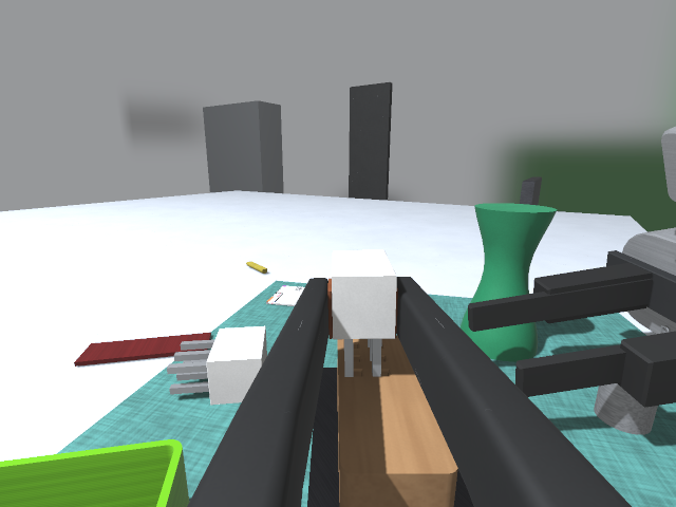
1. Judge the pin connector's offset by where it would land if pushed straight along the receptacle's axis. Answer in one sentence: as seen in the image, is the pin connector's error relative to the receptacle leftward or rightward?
Its error is leftward.
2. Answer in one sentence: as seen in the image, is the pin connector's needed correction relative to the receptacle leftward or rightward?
Its needed correction is rightward.
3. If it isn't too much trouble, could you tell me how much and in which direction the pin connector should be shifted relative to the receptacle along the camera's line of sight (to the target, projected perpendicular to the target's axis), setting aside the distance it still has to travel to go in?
2.2 mm away from the camera
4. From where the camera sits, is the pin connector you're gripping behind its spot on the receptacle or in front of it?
In front
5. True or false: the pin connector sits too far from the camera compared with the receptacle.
False
